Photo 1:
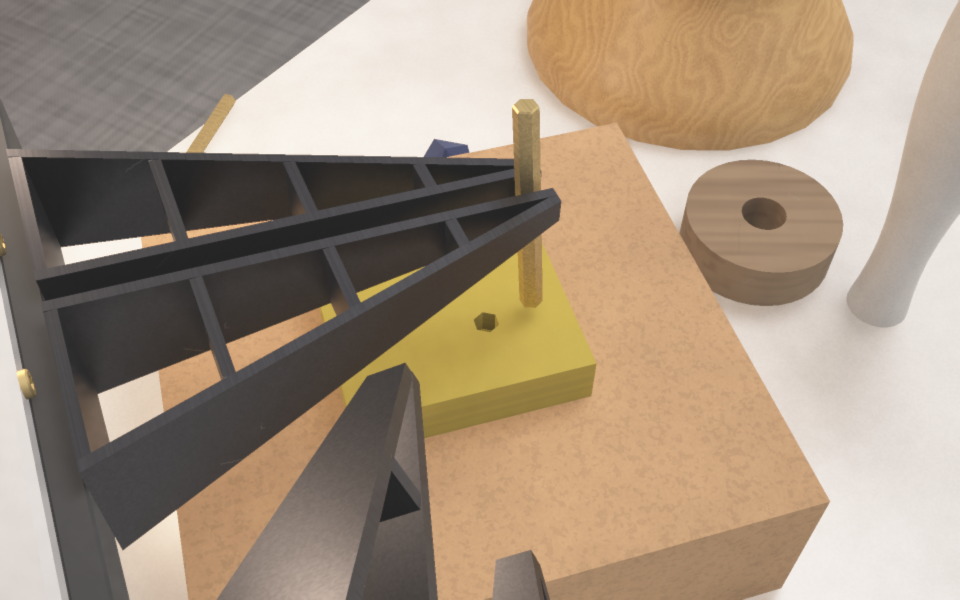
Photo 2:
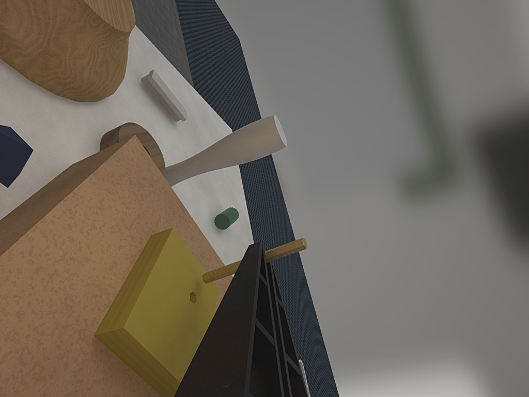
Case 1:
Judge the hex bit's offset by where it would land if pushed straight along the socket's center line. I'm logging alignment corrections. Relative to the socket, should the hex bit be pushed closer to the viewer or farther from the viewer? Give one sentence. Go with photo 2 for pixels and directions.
It should be pushed closer to the viewer.

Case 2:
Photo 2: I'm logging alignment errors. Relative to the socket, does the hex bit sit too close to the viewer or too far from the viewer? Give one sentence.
It sits too far from the viewer.

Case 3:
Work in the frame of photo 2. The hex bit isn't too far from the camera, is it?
Yes, it is.

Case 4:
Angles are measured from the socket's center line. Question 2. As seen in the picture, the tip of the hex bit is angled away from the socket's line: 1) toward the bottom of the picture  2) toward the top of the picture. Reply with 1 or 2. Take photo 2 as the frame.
1

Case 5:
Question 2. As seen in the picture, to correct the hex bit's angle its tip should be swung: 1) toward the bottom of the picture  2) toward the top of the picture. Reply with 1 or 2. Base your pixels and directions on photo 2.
2

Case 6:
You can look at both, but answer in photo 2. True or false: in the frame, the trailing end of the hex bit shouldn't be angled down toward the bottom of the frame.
False

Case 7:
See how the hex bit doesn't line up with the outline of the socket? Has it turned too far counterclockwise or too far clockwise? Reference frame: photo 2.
counterclockwise

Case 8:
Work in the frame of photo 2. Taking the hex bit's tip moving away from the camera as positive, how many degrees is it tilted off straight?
4.9°

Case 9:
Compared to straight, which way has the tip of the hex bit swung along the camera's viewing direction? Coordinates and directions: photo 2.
Away from the camera

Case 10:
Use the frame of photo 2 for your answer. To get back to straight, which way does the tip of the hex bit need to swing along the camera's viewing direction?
Toward the camera

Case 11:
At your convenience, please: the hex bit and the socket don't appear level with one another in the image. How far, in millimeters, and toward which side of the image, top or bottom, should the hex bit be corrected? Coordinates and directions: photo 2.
Toward the bottom, 7.2 mm

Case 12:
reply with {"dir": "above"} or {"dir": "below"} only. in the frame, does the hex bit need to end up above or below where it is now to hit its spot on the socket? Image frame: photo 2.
{"dir": "below"}

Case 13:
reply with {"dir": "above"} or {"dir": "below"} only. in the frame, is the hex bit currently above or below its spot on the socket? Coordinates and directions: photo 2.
{"dir": "above"}
